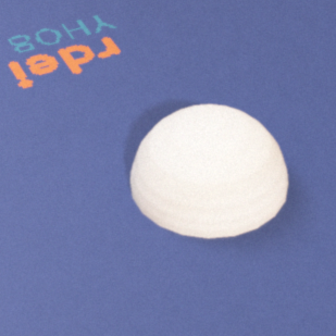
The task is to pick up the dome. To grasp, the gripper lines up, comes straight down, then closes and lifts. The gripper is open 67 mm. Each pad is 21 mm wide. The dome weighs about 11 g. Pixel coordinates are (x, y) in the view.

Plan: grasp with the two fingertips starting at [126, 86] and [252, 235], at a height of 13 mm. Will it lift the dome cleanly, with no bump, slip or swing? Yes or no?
No
